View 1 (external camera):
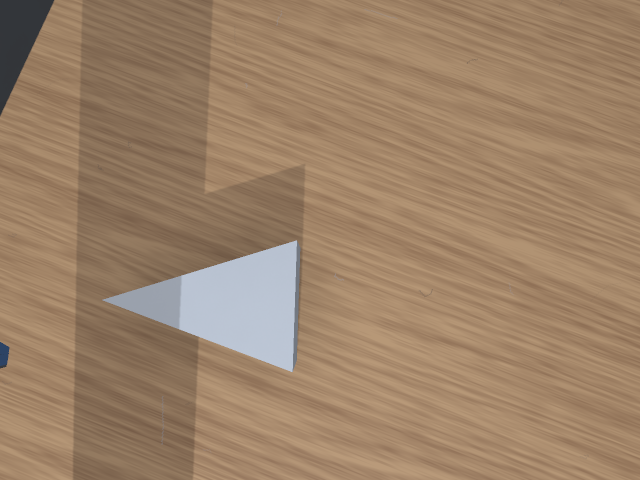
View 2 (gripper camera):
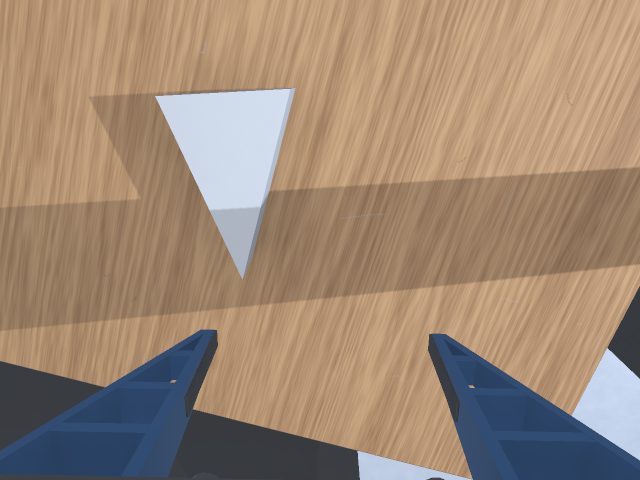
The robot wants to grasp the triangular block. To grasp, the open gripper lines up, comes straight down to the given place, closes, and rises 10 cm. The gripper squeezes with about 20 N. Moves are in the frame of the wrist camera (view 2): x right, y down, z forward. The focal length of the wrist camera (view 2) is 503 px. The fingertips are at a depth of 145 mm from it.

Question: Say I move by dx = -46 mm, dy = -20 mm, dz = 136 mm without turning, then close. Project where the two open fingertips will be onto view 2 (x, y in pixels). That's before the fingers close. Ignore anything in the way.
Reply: (184, 254) and (292, 256)

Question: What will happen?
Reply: It's held firmly, and lifts cleanly.
